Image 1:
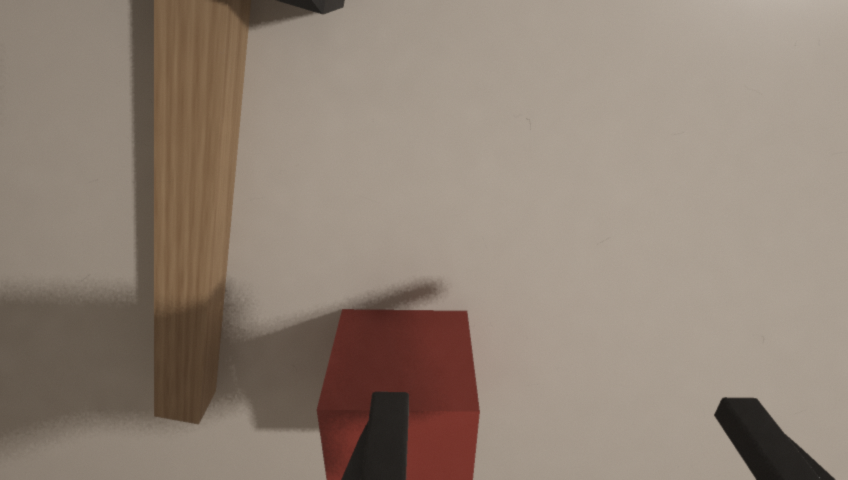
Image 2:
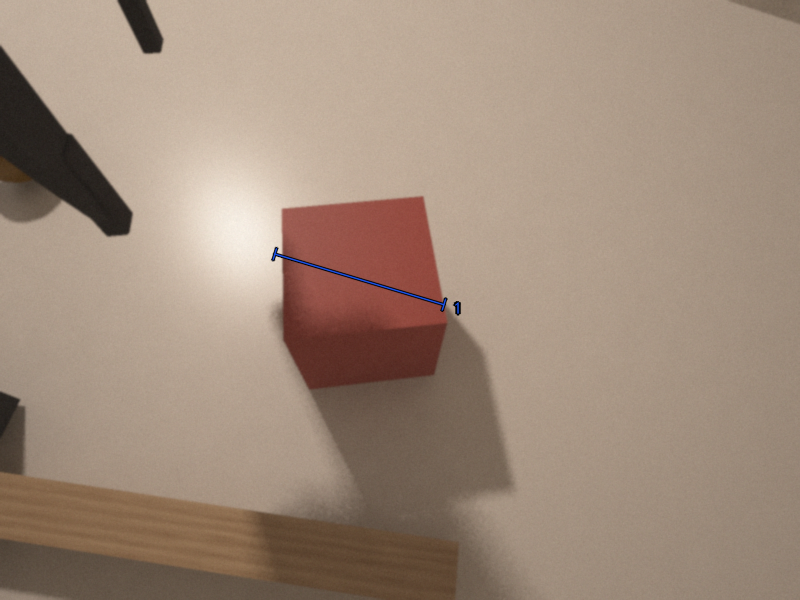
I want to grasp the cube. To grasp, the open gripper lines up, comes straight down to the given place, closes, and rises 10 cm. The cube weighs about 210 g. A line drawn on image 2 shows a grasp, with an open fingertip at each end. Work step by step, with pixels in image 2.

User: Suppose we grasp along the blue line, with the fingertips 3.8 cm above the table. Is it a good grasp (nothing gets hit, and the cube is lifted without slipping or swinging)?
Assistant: Open fingertips: (274, 254) and (443, 304)
Way in: clear.
The fingers overlap it by 2.3 cm from their tips.
Width at the pads: 6.9 cm
Once gripped, the pads press on it about 25° from head-on.
Weight: about 210 g
Center of mass: (363, 297), 0.5 cm horizontally from the middle of where it's gripped
The pads can hold that.
Answer: Yes
